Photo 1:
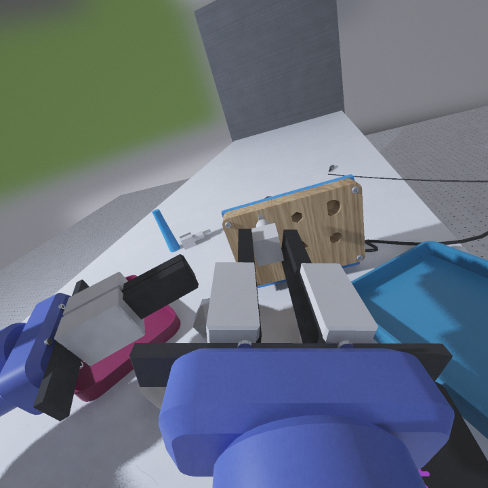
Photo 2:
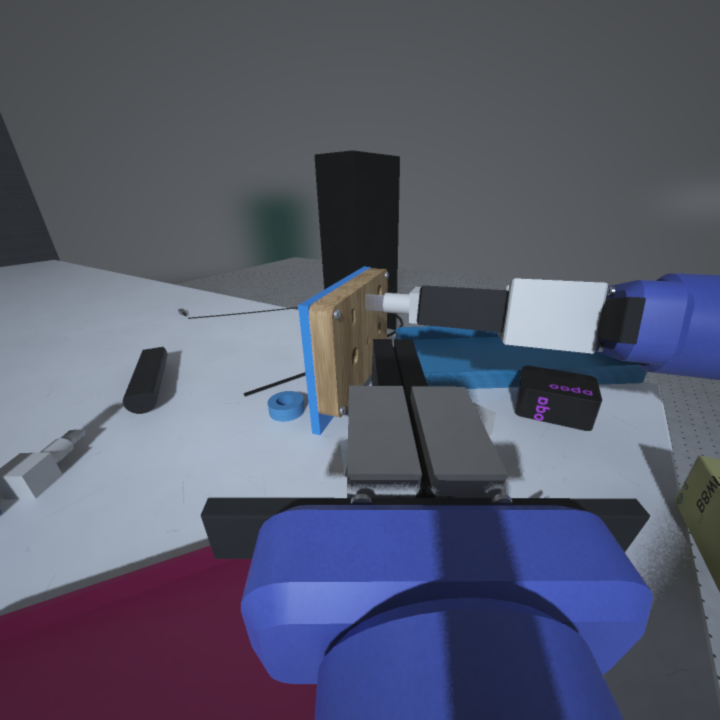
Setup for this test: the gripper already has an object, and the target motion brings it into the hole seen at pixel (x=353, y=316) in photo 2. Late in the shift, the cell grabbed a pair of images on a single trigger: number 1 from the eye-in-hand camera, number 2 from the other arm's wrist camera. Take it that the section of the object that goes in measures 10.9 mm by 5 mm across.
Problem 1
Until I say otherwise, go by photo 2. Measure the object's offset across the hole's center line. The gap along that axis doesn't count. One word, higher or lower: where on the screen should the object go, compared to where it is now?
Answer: lower
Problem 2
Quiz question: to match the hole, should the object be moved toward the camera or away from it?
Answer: Away from it
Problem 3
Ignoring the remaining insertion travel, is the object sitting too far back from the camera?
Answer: No.
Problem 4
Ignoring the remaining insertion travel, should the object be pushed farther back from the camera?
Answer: Yes.
